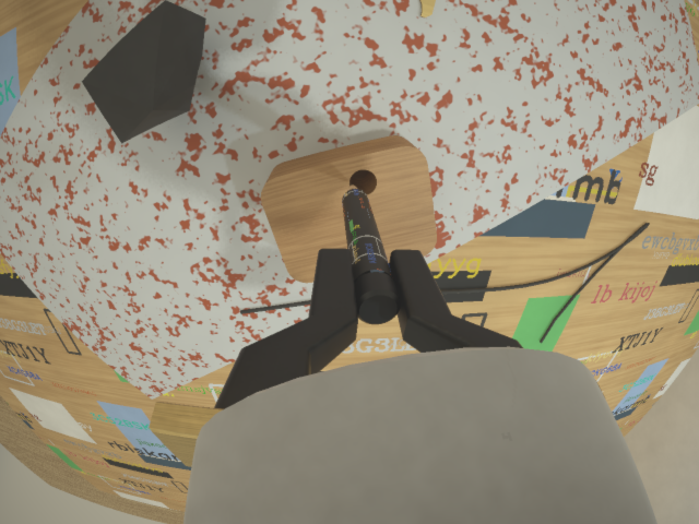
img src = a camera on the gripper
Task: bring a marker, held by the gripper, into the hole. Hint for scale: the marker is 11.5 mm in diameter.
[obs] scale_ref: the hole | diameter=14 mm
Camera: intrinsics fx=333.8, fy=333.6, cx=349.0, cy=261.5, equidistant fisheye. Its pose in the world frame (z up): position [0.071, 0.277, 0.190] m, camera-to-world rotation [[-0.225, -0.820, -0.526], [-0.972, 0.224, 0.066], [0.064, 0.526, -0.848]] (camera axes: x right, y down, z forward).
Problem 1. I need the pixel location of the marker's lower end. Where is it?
(351, 184)
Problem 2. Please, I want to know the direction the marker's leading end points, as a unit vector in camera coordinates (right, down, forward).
[-0.06, -0.53, 0.85]
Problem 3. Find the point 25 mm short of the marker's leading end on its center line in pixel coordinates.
(355, 203)
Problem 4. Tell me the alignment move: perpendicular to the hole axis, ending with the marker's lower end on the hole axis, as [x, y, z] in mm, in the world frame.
[-1.3, -5.8, 0.0]
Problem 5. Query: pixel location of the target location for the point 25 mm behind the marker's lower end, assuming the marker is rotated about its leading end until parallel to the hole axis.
(355, 203)
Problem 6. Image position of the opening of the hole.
(363, 182)
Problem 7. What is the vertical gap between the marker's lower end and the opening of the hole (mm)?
2 mm
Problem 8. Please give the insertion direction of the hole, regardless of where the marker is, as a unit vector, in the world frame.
[0.00, 0.00, -1.00]
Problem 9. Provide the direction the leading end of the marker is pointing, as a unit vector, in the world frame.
[0.00, 0.00, -1.00]
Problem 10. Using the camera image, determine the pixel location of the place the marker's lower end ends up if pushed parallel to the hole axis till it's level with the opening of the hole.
(351, 183)
